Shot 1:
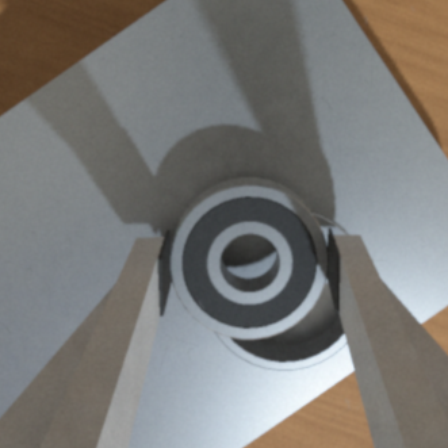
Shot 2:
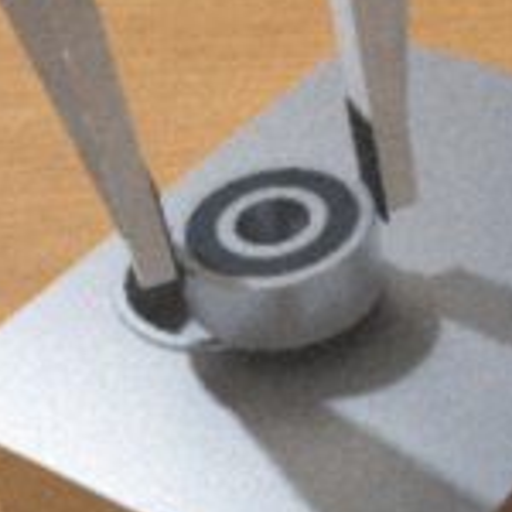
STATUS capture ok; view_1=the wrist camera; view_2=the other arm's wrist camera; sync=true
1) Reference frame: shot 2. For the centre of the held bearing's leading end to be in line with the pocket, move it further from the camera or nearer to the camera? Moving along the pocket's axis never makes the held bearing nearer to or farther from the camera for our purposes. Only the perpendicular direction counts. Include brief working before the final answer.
Shot 2: leading end at [286, 281], pocket at [223, 270]
Shot 1: leading end at [248, 250], pocket at [286, 290]
Let g be the gap along the axis, d the offset away from shot 2's camera, and s the offset to the right in shot 2
s ≈ 8.9 mm
In shot 2 it looks -3.6 mm out along the axis: 0.78 g + 0.62 d - 0.02 s = -3.6
In shot 1 it looks -9.3 mm out along the axis: 0.24 g + 0.92 d - 0.31 s = -9.3
Solving: g = 1.6 mm, d = -7.5 mm
Final answer: Further
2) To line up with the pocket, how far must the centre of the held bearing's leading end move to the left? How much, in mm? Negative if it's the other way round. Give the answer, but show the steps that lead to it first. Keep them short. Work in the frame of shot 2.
Leading end at [286, 281], pocket at [223, 270]
Gap along the axis ≈ 1.6 mm
Pushed straight in, it lands at [288, 289]
Its miss has a component of 59.5 px to the right
Scale that way ≈ 6.71 px/mm
Offset = 59.5 / 6.71 = 8.9 mm
Final answer: 8.9
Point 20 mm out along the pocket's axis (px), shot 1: [291, 317]
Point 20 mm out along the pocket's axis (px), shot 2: [196, 162]
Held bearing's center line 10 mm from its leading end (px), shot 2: [273, 228]
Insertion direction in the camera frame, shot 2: [0.06, 0.69, 0.72]
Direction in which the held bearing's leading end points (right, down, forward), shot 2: [0.09, 0.69, 0.72]
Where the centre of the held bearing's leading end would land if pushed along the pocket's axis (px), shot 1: [248, 249]
